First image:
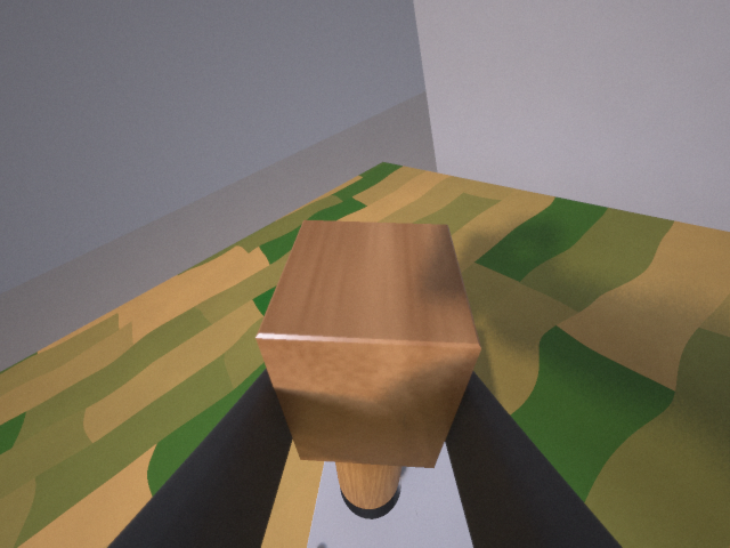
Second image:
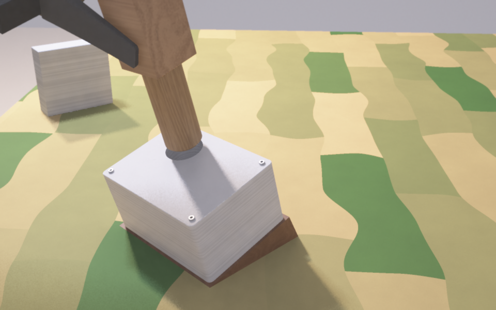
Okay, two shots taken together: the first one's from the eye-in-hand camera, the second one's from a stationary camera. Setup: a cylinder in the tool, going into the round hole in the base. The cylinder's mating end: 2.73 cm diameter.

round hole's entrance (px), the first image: (370, 480)
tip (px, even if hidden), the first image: (368, 472)
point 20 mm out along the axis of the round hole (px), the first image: (371, 464)
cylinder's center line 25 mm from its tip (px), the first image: (369, 450)
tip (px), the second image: (184, 141)
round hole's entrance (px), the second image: (184, 148)
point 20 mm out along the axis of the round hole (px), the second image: (177, 125)
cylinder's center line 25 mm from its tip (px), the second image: (175, 112)
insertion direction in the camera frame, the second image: [0.19, 0.79, 0.58]
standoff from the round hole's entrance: 5.7 mm
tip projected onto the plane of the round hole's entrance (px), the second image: (186, 148)
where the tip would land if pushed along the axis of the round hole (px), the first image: (368, 476)

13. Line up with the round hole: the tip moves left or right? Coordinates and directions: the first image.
right

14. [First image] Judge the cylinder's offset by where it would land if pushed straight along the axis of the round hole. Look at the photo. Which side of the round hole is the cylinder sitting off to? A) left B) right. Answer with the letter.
A

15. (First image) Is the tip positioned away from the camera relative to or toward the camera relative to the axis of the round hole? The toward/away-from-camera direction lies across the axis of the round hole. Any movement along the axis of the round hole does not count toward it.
away

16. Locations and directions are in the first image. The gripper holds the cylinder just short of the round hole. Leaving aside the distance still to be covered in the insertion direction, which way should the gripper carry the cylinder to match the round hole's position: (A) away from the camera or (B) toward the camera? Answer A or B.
B

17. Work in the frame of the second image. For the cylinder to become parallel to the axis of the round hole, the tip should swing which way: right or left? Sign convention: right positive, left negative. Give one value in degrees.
0

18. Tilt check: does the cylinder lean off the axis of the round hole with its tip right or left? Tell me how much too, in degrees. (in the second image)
0 degrees
